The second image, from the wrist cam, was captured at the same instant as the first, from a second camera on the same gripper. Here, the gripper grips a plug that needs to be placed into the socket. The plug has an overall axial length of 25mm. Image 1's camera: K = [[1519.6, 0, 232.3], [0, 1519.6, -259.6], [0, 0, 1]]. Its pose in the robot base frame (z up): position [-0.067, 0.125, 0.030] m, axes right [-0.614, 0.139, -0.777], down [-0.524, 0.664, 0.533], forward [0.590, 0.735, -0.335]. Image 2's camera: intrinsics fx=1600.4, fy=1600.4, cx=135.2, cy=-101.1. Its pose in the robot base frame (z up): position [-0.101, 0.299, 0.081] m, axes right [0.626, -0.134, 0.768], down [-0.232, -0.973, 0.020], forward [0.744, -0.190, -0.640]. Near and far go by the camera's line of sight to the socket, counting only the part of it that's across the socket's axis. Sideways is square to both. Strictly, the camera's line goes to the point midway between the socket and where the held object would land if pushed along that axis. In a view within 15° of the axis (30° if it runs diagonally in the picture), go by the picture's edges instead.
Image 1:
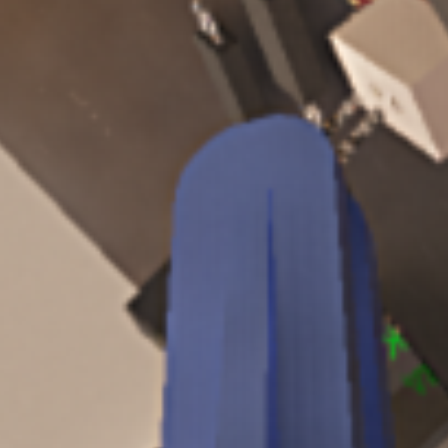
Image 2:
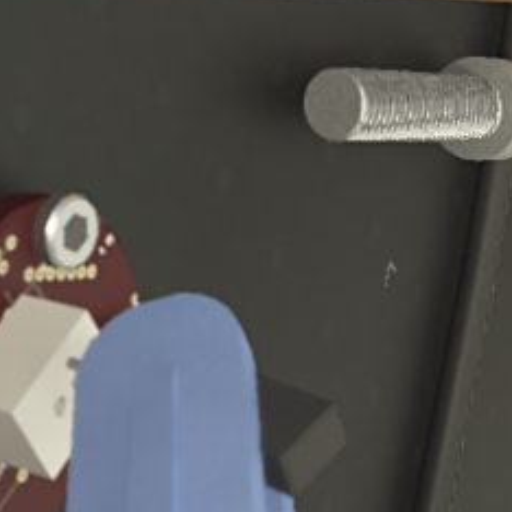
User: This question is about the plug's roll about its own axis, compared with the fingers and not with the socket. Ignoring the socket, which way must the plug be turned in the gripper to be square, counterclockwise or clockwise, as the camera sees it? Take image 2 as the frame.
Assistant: It must be turned counterclockwise in the gripper.

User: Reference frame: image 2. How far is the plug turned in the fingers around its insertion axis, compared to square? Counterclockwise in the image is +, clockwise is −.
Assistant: -8.4°

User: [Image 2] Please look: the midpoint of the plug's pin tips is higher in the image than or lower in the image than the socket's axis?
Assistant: Higher

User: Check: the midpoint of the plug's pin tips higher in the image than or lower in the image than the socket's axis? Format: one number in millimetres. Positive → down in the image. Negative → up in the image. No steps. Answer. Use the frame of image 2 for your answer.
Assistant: -3

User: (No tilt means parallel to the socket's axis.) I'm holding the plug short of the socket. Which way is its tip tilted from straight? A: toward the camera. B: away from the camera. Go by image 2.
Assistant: B

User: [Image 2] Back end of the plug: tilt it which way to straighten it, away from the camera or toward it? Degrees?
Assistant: Away from the camera, 6.9°

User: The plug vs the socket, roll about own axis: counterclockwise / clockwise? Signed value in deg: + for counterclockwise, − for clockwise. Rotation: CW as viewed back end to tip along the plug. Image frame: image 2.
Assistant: -9.7

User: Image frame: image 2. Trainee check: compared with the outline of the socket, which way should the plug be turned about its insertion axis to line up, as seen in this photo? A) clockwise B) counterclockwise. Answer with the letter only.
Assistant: B

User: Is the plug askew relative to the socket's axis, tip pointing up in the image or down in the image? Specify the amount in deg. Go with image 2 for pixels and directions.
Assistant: Up, 5.2°
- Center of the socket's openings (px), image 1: [384, 96]
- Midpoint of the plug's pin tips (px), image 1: [369, 104]
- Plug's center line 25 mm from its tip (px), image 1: [159, 336]
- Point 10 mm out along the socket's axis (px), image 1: [290, 174]
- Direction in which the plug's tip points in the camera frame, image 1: [0.68, -0.60, 0.42]
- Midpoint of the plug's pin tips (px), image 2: [82, 352]
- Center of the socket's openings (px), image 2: [69, 394]
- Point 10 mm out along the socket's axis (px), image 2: [166, 422]
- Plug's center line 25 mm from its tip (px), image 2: [312, 449]
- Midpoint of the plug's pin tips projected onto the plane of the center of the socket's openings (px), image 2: [78, 351]
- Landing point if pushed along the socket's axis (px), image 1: [373, 101]

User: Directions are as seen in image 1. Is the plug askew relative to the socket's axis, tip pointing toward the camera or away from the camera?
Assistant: Away

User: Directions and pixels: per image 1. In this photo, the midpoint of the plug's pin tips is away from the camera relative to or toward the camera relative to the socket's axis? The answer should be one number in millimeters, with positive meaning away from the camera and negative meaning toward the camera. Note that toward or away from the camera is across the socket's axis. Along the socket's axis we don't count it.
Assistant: 3

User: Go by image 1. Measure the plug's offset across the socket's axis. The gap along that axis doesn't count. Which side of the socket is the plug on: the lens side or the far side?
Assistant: the far side

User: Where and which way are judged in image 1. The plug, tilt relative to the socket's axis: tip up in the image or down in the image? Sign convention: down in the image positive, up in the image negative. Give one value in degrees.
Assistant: -7.8

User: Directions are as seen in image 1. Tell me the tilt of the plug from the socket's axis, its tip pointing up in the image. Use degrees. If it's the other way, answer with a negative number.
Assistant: 7.8
